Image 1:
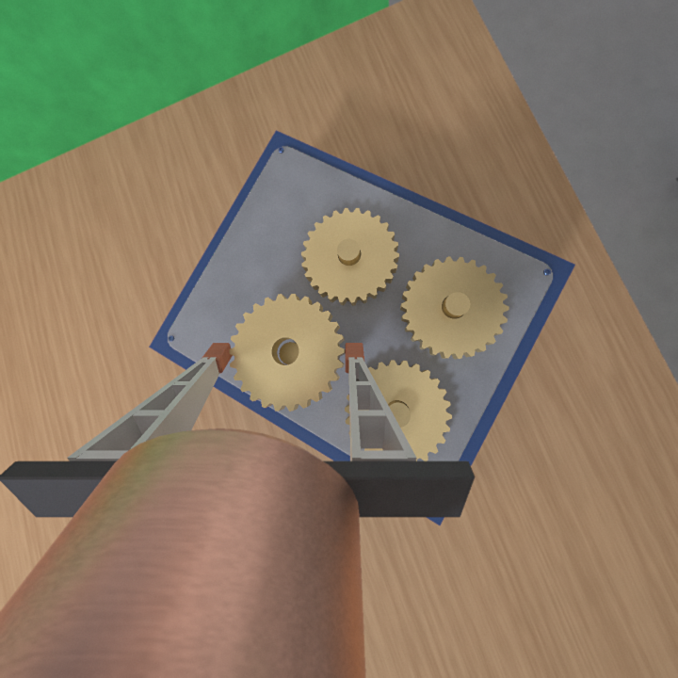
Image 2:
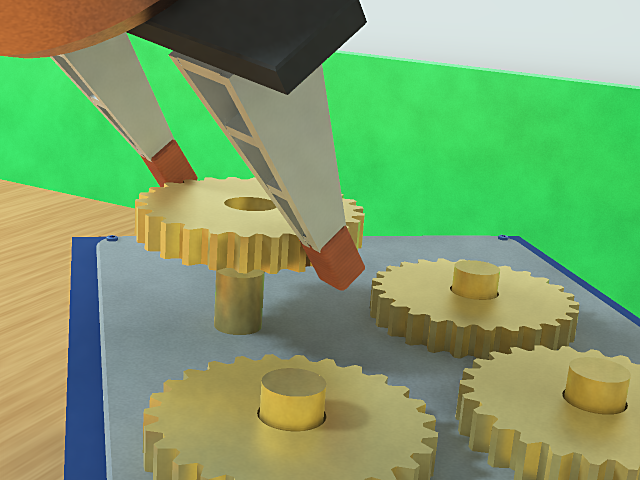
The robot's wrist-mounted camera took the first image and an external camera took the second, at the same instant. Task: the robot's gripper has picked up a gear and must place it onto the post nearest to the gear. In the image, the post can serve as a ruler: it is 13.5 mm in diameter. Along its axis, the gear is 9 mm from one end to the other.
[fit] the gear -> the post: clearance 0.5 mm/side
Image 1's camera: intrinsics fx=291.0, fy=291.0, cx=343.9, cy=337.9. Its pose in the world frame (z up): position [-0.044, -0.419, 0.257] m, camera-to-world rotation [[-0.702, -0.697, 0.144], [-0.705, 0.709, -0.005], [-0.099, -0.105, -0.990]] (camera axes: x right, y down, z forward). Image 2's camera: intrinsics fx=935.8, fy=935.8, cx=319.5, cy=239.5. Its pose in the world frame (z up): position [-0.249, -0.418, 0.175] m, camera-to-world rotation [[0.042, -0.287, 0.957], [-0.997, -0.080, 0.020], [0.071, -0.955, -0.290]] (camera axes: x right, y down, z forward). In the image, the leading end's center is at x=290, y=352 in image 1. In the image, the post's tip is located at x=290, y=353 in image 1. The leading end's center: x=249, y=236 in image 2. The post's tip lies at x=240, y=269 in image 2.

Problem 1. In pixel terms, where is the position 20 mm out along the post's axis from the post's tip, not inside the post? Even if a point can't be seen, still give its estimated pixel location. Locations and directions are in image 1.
x=279, y=351

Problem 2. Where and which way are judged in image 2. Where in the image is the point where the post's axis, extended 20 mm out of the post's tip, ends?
x=243, y=200

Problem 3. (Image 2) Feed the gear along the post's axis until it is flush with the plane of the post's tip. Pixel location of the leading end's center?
x=247, y=273

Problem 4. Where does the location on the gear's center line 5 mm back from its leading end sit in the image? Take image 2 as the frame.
x=250, y=218

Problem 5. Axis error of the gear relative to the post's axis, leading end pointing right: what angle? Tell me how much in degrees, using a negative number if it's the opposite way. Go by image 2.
0

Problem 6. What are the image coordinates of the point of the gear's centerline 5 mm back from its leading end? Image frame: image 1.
x=287, y=351

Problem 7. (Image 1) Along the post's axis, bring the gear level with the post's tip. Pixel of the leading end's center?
x=295, y=353

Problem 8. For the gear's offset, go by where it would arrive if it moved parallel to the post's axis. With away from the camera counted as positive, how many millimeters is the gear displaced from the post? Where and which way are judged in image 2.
-2 mm

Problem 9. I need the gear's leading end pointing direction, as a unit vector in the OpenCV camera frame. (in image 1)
[0.10, 0.10, 0.99]

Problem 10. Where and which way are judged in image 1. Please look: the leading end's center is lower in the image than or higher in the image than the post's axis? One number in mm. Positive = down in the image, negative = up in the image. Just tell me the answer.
-1

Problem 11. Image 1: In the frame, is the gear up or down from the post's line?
It's up from the line in the frame.
